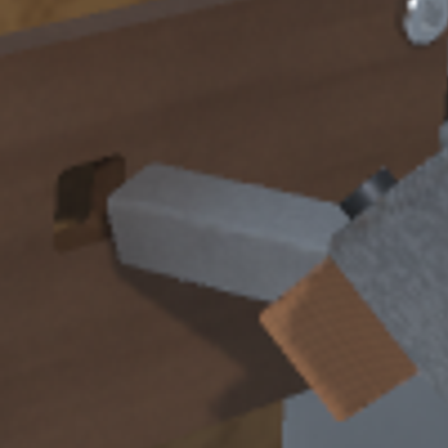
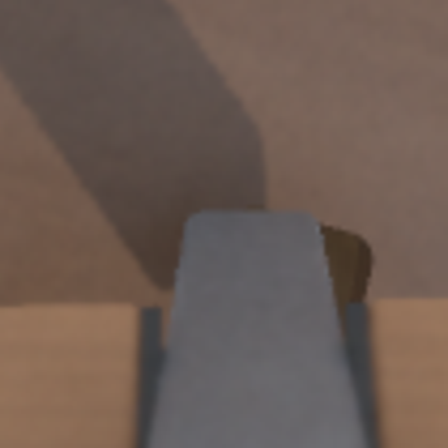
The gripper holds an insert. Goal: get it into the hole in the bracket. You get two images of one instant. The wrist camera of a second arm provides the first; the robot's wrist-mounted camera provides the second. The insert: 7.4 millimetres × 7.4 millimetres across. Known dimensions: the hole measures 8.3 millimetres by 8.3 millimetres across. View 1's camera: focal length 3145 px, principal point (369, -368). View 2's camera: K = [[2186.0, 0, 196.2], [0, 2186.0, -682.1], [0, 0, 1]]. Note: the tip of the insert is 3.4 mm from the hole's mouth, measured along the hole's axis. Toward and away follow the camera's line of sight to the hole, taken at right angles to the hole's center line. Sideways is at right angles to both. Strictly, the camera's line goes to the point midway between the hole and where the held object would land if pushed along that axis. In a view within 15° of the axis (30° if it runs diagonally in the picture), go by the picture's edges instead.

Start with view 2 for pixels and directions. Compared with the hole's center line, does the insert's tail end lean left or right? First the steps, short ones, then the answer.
Tip at (253, 282)
30 mm back along its center line: (256, 418)
If it were straight, that would be at (347, 346)
The difference has a component of 90.8 px left
At about 23.71 px/mm, that's 90.8 / 23.71 = 3.8 mm
Its tail end leans asin(3.8 / 30) = 7° that way, so its tip points right
=> Left
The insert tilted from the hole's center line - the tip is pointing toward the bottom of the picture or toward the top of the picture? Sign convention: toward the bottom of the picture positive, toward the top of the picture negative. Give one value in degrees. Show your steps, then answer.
Tip at (253, 282)
30 mm back along its center line: (256, 418)
If it were straight, that would be at (347, 346)
The difference has a component of 71.8 px toward the bottom of the picture
At about 26.46 px/mm, that's 71.8 / 26.46 = 2.7 mm
Its tail end leans asin(2.7 / 30) = 5° that way, so its tip points toward the top of the picture
=> -5
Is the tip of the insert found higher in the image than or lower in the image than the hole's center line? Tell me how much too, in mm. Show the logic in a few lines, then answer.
Tip at (253, 282), hole at (290, 297)
Gap along the axis ≈ 3.4 mm
Pushed straight in, it lands at (245, 276)
Its miss has a component of 21.0 px toward the top of the picture
Scale that way ≈ 19.36 px/mm
Offset = 21.0 / 19.36 = 1.1 mm
=> Higher, 1.1 mm
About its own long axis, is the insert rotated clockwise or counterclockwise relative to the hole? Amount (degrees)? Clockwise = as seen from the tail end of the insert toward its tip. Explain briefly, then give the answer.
Across its tip, its midline runs from (193, 283) to (312, 281)
Matched to the hole, that would run from (195, 265) to (310, 299)
So it's rolled about 16° counterclockwise
=> Counterclockwise, 16°
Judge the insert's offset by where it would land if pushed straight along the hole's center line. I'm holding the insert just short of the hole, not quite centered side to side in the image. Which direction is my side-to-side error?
Leftward.
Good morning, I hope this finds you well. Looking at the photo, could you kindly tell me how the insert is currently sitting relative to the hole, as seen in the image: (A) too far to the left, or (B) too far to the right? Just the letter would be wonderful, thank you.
A
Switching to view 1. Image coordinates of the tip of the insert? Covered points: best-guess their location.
(136, 212)
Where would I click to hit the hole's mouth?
(89, 203)
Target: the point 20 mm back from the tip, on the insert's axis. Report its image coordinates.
(301, 252)
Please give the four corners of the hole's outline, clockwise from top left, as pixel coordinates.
(57, 170), (126, 151), (121, 235), (52, 255)
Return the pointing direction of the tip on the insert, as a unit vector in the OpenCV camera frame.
[-0.78, -0.06, 0.63]
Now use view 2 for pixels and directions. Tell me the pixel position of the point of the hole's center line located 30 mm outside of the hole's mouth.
(393, 363)
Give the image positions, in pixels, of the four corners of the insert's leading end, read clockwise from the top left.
(192, 219), (310, 217), (314, 345), (194, 347)
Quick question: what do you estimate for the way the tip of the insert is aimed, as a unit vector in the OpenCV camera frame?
[0.02, 0.24, 0.97]
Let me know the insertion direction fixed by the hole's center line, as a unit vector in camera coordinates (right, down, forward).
[-0.11, 0.32, 0.94]
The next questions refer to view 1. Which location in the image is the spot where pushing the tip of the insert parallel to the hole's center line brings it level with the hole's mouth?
(112, 200)
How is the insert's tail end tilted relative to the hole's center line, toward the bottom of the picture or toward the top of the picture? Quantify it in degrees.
Up, 9°
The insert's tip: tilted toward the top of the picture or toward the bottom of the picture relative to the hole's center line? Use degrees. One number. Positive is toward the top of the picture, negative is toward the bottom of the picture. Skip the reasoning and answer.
-9
